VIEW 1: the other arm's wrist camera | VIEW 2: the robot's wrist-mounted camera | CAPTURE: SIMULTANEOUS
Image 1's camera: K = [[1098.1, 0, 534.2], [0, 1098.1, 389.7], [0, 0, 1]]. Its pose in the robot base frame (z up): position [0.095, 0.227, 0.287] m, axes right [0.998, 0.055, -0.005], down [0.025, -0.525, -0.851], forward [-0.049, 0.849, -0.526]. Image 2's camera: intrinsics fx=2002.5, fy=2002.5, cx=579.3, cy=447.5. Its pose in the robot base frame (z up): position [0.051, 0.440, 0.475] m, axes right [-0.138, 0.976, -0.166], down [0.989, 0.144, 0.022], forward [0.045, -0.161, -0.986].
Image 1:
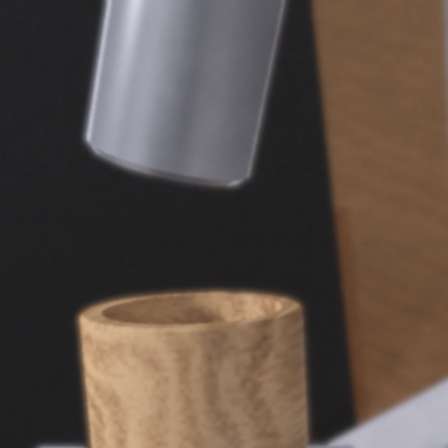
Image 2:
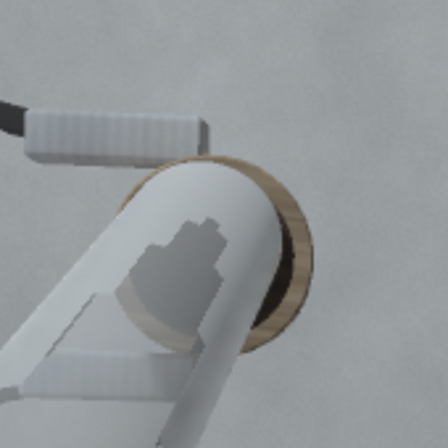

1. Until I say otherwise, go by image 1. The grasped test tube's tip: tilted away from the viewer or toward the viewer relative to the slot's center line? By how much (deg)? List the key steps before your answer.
If it were straight, the grasped test tube would be seen about 87° from end-on
It's seen about 79° from end-on
Its back end leans 87 - 79 = 8° toward the viewer, so its tip points away from the viewer
So: Away, 8 degrees

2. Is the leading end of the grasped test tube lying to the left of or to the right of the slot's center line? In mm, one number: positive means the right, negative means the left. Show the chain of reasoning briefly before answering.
Tip at [168, 164], slot at [193, 308]
Gap along the axis ≈ 17.7 mm
Pushed straight in, it lands at [179, 308]
Its miss has a component of 14.6 px to the left
Scale that way ≈ 8.36 px/mm
Offset = 14.6 / 8.36 = 1.7 mm
So: -1.7
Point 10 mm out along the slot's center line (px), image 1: [188, 228]
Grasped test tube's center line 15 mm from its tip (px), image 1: [191, 39]
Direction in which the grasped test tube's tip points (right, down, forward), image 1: [-0.28, 0.91, 0.30]
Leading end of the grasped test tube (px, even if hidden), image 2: [204, 237]
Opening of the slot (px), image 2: [211, 257]
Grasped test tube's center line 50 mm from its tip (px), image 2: [133, 348]
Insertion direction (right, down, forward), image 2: [-0.14, -0.06, 0.99]
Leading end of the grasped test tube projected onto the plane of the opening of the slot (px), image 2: [211, 243]

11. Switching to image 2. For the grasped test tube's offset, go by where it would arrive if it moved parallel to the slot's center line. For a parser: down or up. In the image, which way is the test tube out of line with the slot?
up

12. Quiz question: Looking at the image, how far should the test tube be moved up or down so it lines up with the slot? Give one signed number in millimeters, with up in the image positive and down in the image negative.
-1.8 mm
